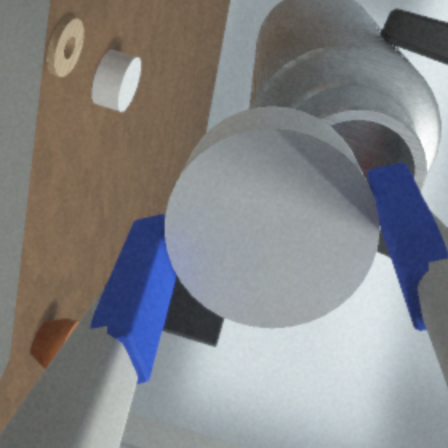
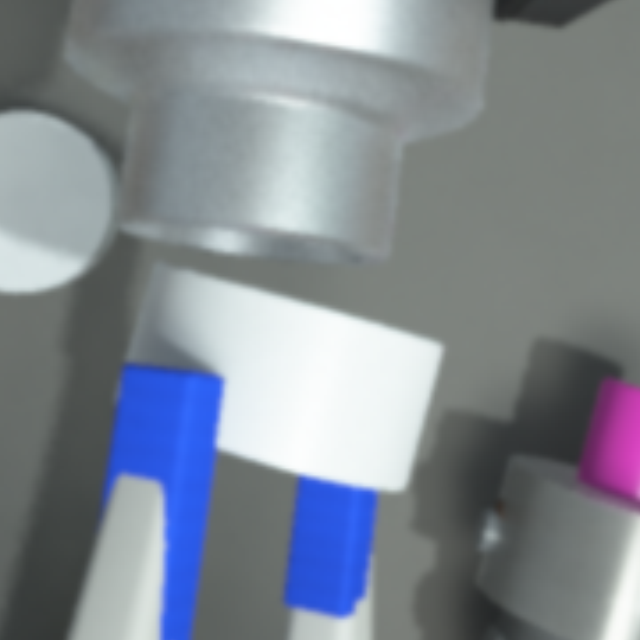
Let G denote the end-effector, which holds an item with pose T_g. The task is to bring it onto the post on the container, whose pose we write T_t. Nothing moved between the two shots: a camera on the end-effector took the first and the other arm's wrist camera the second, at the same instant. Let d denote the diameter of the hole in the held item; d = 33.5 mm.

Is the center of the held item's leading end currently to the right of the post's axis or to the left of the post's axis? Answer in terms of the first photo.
Left
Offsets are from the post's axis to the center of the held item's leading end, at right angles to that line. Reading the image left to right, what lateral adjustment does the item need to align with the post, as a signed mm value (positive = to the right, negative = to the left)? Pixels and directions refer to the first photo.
+18.2 mm
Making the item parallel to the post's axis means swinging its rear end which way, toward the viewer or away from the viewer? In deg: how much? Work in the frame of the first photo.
9° away
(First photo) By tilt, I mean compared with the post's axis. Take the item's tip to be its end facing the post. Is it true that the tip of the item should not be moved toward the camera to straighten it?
No
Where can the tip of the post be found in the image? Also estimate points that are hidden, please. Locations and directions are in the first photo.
(354, 175)
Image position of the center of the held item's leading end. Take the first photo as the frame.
(272, 194)
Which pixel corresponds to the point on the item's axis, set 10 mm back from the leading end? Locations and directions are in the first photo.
(272, 213)
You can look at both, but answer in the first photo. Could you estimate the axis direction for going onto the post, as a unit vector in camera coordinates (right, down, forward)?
[0.00, -0.36, 0.93]
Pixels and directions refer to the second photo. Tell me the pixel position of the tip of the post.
(251, 245)
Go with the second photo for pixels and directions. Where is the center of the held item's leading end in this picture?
(298, 302)
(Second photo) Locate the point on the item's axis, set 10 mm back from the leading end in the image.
(277, 379)
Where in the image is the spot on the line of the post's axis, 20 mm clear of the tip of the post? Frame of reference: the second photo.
(227, 421)
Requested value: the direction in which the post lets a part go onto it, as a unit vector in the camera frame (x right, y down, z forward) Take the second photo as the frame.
[0.13, -0.98, 0.18]
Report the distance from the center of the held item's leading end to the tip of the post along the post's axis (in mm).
4.9
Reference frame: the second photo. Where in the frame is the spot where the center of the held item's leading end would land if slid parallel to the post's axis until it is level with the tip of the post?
(303, 265)
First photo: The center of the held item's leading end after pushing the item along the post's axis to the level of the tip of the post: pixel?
(272, 182)
